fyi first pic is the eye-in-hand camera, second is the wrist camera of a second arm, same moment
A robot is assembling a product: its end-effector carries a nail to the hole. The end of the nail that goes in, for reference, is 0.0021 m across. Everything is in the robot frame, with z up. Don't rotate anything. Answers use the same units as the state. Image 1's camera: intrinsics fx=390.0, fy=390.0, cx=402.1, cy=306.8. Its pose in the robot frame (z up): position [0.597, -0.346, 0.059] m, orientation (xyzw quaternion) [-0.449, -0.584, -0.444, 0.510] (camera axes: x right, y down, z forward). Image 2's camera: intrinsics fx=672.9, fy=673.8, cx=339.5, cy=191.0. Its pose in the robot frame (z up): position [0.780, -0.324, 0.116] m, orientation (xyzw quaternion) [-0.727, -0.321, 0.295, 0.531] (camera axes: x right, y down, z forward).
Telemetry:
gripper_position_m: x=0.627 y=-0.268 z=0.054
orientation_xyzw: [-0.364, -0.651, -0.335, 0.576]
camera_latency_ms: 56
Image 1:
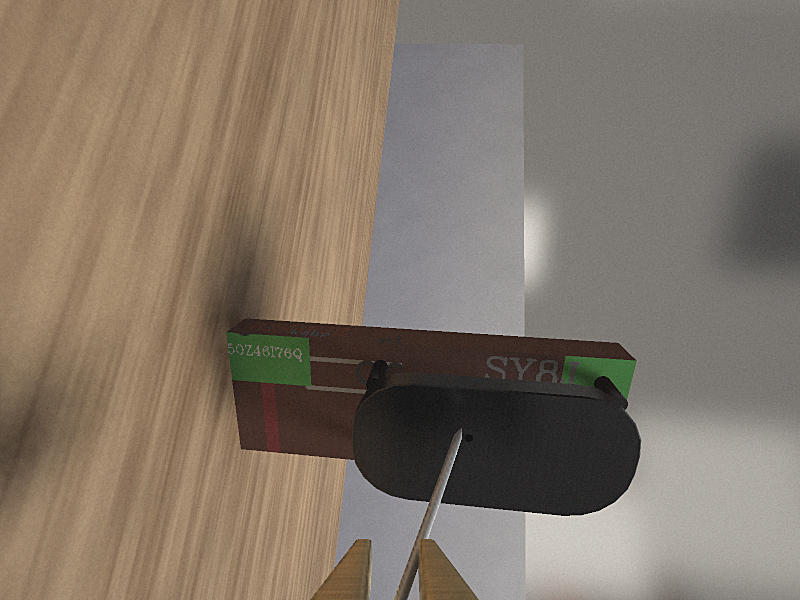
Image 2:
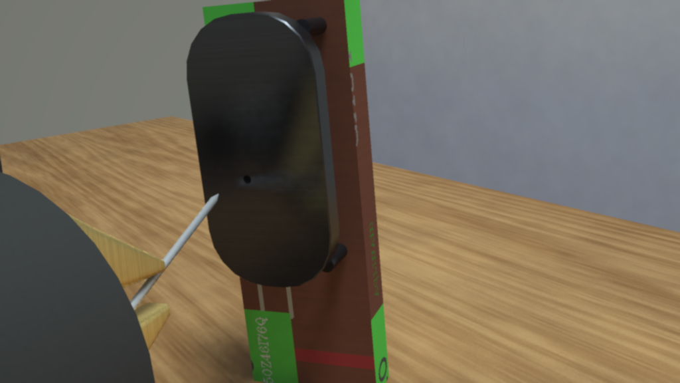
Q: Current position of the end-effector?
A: x=0.627 y=-0.268 z=0.054
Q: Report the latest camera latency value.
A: 56 ms
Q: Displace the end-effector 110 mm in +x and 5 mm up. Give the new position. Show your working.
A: Now at x=0.627 y=-0.268 z=0.054
Move by x=0.110 y=0.000 z=0.005
x: 0.627 + 0.110 = 0.737
y: -0.268 + 0.000 = -0.268
z: 0.054 + 0.005 = 0.059
Answer: x=0.737 y=-0.268 z=0.059
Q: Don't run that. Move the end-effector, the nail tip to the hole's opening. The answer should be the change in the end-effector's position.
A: x=0.003 y=0.008 z=0.003
